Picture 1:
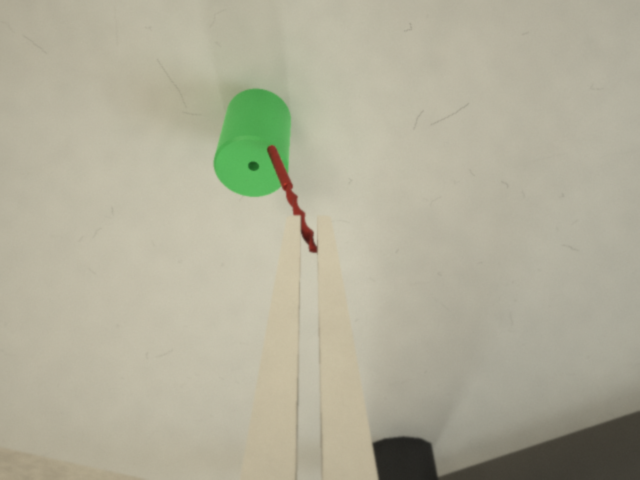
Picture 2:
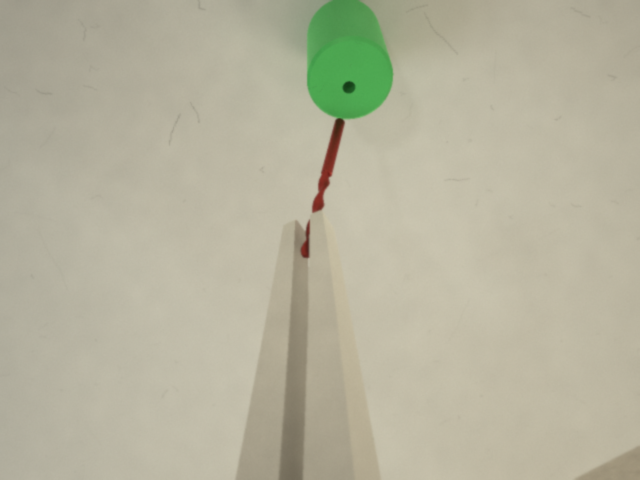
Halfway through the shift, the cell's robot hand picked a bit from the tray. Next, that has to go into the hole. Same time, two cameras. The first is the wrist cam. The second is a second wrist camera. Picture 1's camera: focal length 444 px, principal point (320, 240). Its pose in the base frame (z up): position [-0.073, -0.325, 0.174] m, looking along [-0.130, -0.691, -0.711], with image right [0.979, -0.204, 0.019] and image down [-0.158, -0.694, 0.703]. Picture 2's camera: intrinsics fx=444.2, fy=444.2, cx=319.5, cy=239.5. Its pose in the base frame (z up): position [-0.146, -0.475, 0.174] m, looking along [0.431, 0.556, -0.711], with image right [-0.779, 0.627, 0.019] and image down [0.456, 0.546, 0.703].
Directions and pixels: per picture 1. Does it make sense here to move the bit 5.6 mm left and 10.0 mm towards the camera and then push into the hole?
No. That move goes the wrong way. Swing the bit's rear end 15° left and 6° away from the camera, pivoting on its leading end. Shift the bit 5.6 mm left and 10.0 mm away from the camera. Then slide it straight in.
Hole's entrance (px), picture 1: (253, 166)
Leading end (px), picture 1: (271, 149)
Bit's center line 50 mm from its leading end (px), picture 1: (309, 237)
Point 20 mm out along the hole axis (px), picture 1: (248, 200)
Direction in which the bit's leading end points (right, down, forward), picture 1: [-0.29, -0.63, 0.72]
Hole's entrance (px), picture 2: (349, 87)
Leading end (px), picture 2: (340, 121)
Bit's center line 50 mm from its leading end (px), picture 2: (309, 239)
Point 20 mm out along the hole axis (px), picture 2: (353, 118)
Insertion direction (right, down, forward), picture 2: [-0.02, -0.70, 0.71]
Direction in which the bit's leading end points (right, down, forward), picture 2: [0.20, -0.80, 0.56]
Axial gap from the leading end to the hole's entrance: 2.0 mm
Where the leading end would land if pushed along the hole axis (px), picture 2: (339, 118)
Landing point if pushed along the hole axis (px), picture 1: (271, 145)
